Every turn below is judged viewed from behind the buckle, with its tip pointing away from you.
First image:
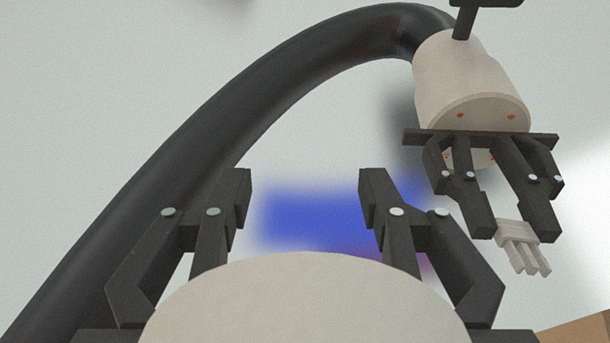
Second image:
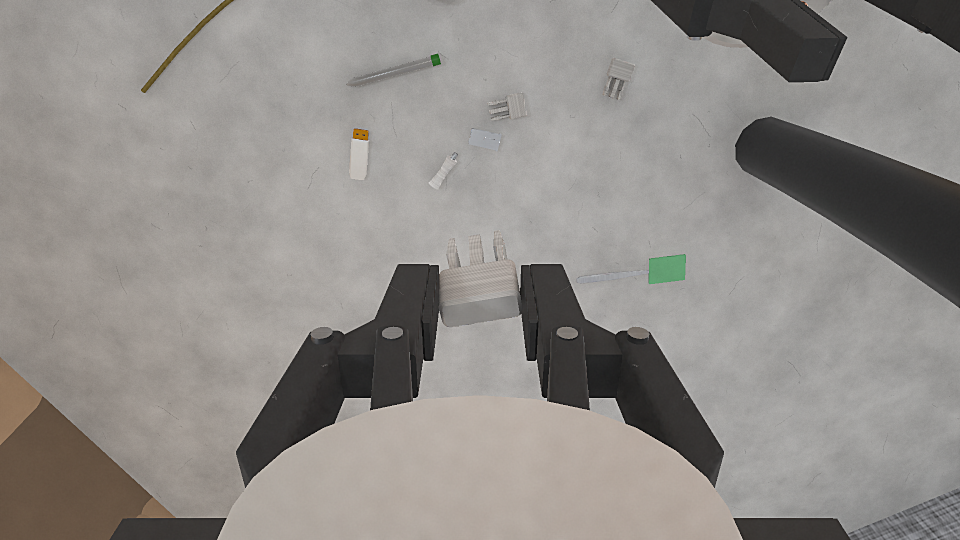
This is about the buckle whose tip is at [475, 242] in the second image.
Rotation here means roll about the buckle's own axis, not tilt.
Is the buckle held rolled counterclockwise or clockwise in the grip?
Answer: counterclockwise

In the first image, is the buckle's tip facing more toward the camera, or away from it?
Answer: toward

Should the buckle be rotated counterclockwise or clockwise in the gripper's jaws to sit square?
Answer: clockwise
